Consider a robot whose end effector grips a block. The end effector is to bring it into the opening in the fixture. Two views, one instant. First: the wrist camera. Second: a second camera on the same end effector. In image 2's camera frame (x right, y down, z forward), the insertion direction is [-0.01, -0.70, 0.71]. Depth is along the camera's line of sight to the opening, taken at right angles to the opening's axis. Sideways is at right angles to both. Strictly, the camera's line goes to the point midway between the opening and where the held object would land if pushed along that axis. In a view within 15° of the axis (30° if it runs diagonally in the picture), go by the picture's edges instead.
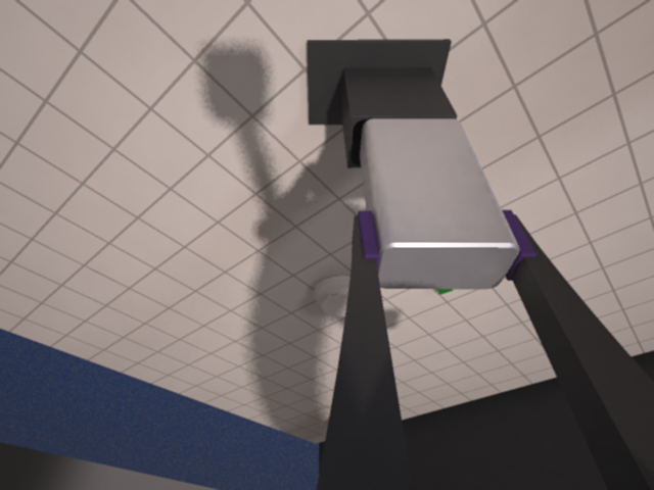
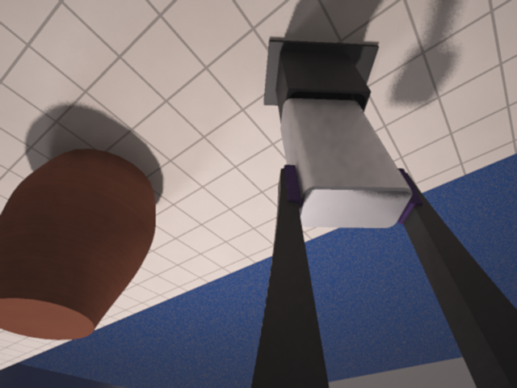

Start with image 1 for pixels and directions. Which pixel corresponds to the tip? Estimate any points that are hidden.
(408, 141)
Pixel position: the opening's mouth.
(399, 143)
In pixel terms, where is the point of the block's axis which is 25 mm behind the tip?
(417, 173)
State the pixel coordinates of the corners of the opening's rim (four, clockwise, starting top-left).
(353, 119), (453, 118), (441, 165), (350, 166)
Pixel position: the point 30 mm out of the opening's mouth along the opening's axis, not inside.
(410, 180)
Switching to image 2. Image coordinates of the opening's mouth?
(324, 112)
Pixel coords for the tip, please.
(318, 117)
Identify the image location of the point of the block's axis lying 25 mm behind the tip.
(326, 140)
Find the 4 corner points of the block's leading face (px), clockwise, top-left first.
(285, 99), (358, 101), (348, 134), (280, 132)
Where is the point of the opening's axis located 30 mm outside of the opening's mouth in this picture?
(334, 140)
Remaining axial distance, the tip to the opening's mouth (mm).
2.3 mm
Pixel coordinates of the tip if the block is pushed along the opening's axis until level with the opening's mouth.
(317, 115)
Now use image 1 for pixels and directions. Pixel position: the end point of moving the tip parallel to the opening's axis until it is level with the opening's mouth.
(407, 139)
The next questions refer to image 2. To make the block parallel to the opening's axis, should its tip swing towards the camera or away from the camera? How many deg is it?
1° towards
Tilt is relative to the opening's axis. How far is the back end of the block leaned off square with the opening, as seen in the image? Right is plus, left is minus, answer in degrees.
2°
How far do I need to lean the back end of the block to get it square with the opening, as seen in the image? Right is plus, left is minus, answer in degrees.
-2°
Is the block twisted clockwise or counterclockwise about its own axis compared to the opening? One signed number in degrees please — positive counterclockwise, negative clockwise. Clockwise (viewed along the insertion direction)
0
